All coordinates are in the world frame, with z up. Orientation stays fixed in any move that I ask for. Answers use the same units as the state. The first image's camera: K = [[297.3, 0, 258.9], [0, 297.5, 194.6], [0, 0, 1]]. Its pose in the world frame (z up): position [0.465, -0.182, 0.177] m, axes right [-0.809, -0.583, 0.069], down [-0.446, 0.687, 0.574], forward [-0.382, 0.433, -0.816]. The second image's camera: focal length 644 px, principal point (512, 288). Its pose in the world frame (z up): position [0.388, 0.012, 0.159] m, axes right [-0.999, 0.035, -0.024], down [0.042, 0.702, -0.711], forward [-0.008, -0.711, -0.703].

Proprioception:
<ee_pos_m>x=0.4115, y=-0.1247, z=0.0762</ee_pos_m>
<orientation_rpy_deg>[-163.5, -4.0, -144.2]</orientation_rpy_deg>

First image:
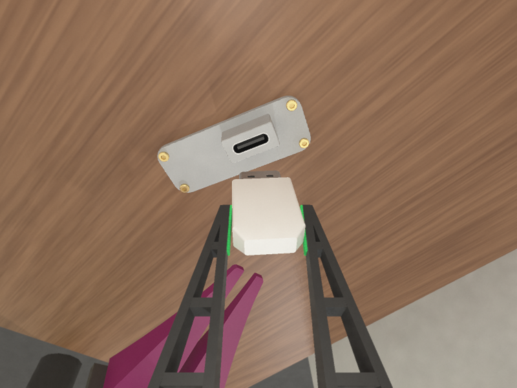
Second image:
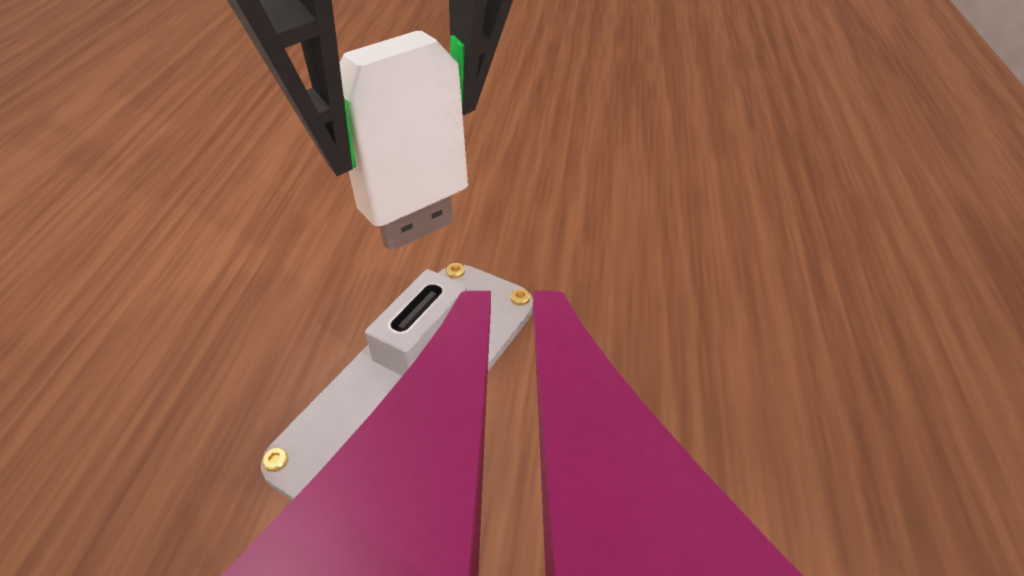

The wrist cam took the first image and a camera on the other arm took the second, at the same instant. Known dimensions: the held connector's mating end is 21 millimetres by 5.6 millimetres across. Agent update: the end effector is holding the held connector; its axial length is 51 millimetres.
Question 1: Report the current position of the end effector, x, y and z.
x=0.4115, y=-0.1247, z=0.0762
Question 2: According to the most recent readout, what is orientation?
[-163.5, -4.0, -144.2]
